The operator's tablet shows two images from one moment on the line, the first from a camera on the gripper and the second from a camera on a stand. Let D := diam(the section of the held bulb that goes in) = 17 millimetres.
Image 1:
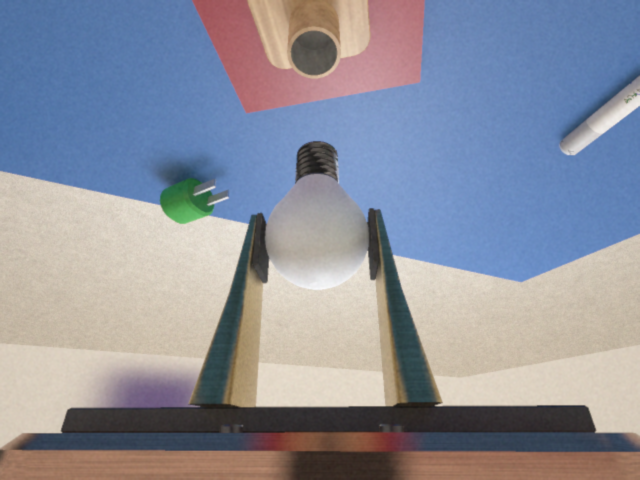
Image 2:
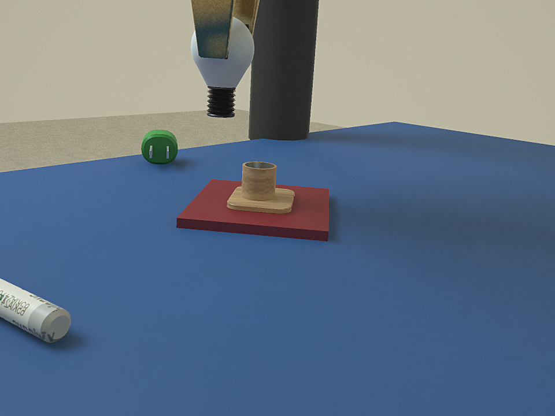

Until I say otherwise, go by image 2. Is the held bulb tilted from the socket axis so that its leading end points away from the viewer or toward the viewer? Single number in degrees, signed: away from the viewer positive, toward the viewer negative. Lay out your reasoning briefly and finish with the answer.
If it were straight, the held bulb would be seen about 83° from end-on
It's seen about 83° from end-on
Its back end leans 83 - 83 = 0°
=> 0

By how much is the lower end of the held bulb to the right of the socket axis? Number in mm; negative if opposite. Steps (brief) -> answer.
Leading end at [220, 115], socket at [259, 165]
Gap along the axis ≈ 26.7 mm
Pushed straight in, it lands at [219, 160]
Its miss has a component of 40.4 px to the left
Scale that way ≈ 1.68 px/mm
Offset = 40.4 / 1.68 = 24.0 mm
=> -24.0

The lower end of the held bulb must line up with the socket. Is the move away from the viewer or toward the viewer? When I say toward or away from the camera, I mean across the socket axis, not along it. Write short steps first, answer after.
Image 2: leading end at [220, 115], socket at [259, 165]
Image 1: leading end at [317, 155], socket at [314, 54]
Let g be the gap along the axis, d the offset away from image 2's camera, and s the offset to the right in image 2
s ≈ -24.0 mm
In image 2 it looks 27.6 mm out along the axis: 0.98 g + 0.21 d + 0.01 s = 27.6
In image 1 it looks 1.5 mm across the axis (right is positive): -0.93 d - 0.37 s = 1.5
Solving: g = 26.7 mm, d = 7.9 mm
=> toward

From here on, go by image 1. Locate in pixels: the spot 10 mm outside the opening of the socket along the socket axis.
[313, 71]

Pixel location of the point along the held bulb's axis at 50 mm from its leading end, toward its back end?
[317, 268]

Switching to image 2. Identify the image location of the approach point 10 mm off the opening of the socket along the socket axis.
[260, 148]

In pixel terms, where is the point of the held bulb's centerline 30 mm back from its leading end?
[222, 63]

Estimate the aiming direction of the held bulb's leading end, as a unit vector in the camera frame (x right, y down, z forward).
[-0.06, 0.95, 0.29]

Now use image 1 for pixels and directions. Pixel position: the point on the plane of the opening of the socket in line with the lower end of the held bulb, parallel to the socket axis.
[317, 109]

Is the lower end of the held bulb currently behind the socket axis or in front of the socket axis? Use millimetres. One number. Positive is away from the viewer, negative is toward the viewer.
+25.3

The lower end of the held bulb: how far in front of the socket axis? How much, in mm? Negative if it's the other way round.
-25.3
